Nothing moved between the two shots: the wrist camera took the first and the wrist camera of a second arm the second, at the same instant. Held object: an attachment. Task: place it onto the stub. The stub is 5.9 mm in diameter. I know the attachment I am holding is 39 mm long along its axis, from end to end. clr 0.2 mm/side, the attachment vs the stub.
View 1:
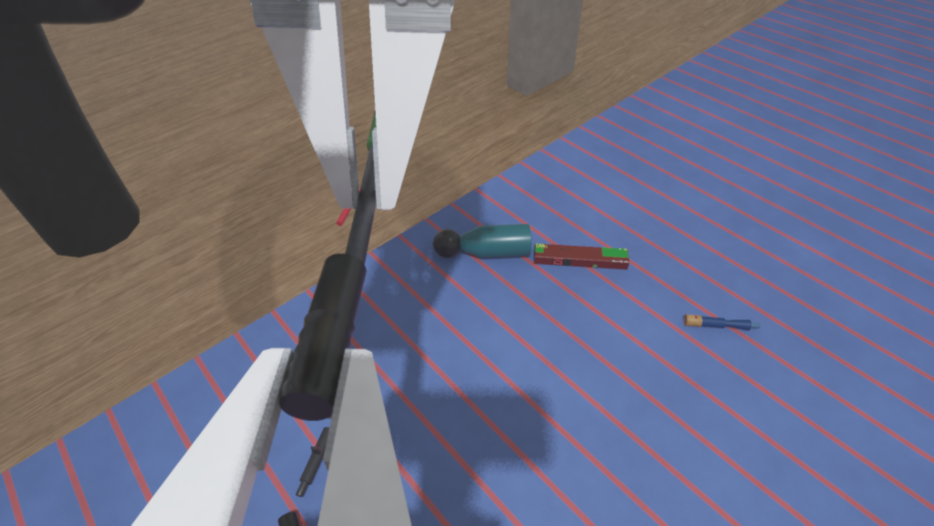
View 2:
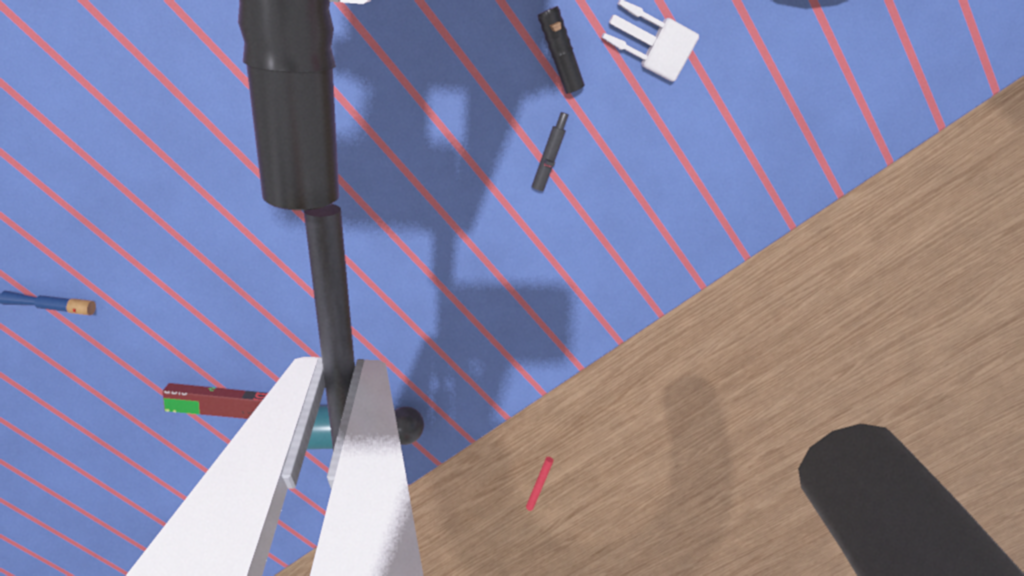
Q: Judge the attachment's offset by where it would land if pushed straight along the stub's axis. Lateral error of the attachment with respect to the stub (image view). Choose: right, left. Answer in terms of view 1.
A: Left
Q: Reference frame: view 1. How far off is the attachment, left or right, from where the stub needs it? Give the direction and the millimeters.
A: 2 mm left
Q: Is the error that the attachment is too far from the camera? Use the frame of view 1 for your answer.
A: No
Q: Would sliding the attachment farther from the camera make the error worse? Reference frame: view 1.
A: No
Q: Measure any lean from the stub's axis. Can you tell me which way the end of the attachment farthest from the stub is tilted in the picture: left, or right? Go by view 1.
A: Left
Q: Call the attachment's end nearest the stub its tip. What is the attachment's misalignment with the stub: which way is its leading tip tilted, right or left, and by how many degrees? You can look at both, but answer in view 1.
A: Right, 2 degrees
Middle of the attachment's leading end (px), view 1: (345, 267)
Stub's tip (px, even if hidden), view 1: (351, 275)
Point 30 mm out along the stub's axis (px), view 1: (331, 370)
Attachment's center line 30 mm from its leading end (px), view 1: (317, 368)
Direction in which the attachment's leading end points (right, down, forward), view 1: [0.03, -0.69, 0.72]
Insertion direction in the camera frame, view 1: [-0.01, -0.70, 0.72]
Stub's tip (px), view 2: (322, 209)
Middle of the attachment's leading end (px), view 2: (301, 197)
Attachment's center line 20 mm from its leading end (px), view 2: (289, 50)
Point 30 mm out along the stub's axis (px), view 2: (300, 4)
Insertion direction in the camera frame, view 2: [-0.06, 0.87, 0.49]
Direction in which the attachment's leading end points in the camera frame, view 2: [-0.10, 0.87, 0.49]
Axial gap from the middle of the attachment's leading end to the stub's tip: 5 mm
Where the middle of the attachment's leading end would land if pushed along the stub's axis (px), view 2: (305, 229)
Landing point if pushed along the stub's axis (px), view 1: (348, 254)
